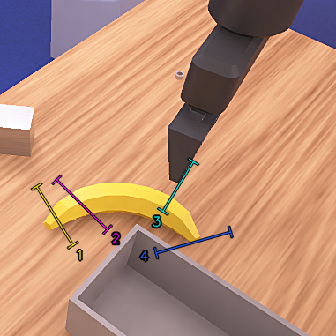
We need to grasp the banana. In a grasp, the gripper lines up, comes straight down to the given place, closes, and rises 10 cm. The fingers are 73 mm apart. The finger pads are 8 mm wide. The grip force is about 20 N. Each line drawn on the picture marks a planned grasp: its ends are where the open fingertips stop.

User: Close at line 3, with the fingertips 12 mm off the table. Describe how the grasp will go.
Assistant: A finger hits the banana on the way in.
